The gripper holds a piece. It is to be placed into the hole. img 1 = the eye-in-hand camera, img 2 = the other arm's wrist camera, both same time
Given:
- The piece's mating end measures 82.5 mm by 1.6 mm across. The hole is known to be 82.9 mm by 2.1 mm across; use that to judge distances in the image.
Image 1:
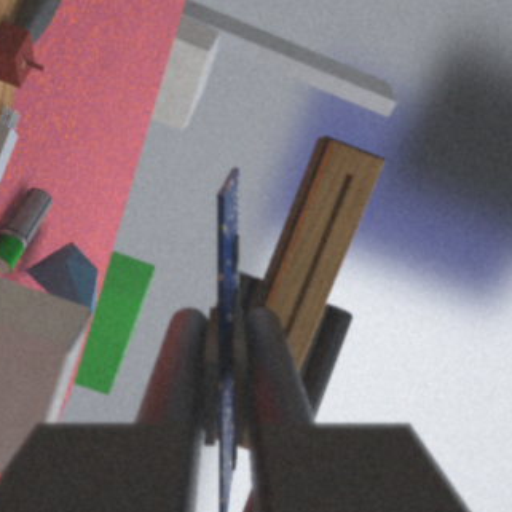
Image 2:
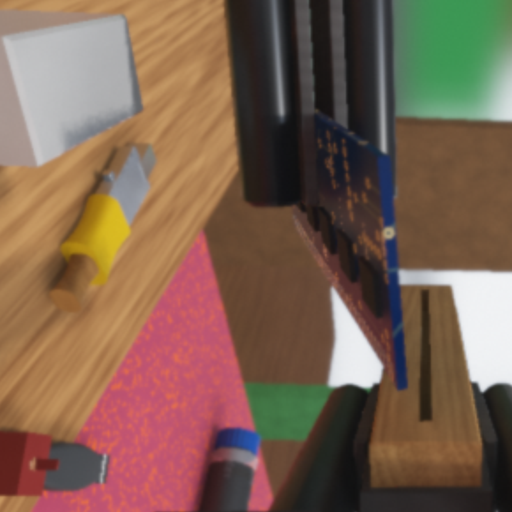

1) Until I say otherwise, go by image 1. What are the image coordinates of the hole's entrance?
(297, 305)
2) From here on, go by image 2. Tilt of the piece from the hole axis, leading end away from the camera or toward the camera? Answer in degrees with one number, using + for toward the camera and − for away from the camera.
-10.1
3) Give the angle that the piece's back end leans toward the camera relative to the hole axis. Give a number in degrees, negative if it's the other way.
10.1
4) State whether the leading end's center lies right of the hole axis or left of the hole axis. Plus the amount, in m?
0.018 m left
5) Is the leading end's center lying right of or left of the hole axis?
Left
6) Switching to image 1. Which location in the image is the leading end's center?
(235, 316)
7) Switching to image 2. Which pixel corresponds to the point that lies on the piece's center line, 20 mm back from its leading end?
(323, 186)
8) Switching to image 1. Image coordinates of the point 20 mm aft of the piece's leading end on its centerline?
(227, 350)
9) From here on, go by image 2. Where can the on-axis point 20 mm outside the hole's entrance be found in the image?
(424, 243)
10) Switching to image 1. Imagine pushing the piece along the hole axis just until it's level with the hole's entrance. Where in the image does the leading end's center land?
(234, 305)
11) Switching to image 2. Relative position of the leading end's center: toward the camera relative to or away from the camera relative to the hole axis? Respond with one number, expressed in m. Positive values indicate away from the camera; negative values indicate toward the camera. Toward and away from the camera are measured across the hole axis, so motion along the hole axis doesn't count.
-0.005
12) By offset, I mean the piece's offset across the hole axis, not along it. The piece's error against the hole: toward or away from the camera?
Toward
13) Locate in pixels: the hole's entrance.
(425, 336)
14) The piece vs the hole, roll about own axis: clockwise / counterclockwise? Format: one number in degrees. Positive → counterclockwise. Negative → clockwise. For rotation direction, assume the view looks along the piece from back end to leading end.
20.1
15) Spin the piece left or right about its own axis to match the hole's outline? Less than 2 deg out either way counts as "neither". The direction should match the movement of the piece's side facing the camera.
Left
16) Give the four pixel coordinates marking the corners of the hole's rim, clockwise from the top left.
(421, 291), (428, 291), (432, 417), (419, 417)
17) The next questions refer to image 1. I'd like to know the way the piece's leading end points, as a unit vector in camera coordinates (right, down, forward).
[0.08, -0.30, 0.95]
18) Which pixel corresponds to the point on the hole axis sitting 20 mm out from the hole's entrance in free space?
(306, 324)
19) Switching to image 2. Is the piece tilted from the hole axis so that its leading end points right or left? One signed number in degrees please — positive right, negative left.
3.4
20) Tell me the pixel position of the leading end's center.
(336, 286)
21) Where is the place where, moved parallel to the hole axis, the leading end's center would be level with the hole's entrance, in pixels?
(339, 346)
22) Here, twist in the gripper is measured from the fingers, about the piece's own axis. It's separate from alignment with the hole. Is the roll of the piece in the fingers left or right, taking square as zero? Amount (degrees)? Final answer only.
0.5 deg right
